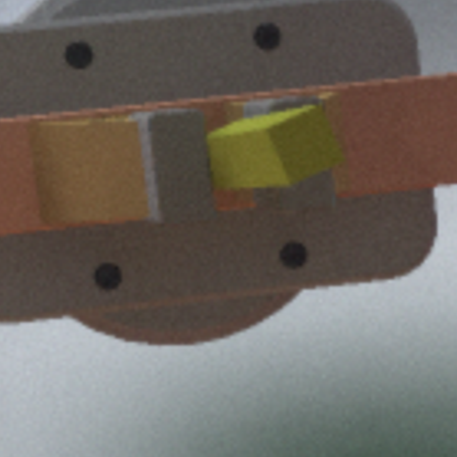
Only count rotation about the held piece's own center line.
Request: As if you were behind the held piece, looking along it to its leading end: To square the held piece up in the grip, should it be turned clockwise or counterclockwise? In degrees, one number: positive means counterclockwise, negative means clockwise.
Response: +17.3
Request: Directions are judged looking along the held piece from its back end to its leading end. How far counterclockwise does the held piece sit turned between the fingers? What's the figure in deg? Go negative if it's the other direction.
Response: -17.3
